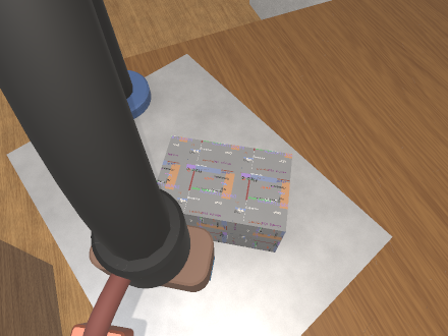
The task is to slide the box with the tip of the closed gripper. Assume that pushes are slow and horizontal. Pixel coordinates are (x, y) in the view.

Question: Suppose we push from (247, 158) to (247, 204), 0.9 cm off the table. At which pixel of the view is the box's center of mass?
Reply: (223, 194)

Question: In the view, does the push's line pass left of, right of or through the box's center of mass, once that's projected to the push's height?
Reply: Right of it

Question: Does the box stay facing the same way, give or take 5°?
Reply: No
